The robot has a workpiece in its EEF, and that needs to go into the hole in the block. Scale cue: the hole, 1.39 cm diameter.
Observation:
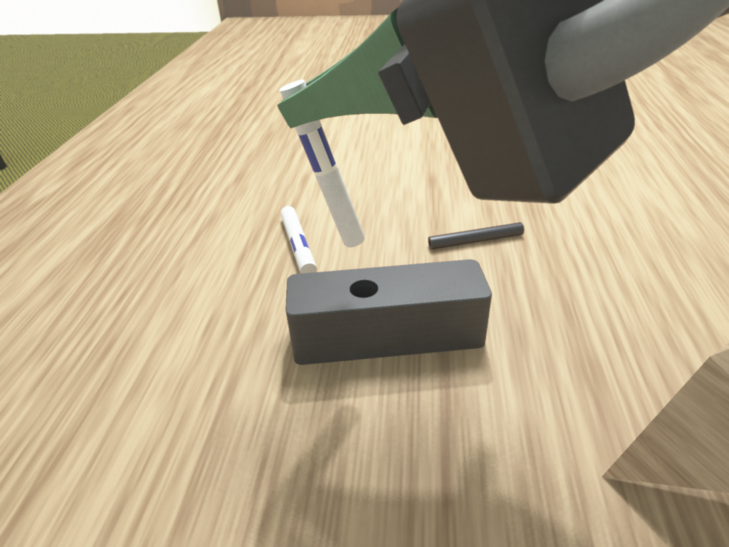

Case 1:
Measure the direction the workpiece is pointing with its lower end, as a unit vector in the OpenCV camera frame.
[0.32, 0.80, 0.51]

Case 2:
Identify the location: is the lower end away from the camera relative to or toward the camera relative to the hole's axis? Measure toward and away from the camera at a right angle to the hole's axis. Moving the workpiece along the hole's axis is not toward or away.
Toward

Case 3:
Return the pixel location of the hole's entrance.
(363, 288)

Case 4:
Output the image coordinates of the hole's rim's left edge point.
(349, 289)

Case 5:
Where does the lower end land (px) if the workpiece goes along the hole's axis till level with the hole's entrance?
(357, 291)

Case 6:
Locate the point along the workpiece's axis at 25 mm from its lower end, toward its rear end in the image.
(334, 191)

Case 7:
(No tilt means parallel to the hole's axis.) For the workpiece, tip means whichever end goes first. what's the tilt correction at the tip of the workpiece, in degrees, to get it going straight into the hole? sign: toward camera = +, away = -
-6°

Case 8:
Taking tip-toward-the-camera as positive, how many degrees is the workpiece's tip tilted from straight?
6 degrees

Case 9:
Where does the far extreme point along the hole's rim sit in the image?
(363, 279)

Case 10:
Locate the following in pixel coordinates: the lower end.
(354, 241)

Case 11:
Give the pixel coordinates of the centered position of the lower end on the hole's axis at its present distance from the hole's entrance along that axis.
(361, 238)

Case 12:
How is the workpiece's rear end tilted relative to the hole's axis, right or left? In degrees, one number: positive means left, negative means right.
17

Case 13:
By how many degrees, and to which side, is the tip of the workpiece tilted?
17° to the right

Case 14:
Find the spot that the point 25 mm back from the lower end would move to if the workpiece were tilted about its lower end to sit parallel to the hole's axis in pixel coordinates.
(351, 191)

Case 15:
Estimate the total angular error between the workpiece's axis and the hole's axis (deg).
18
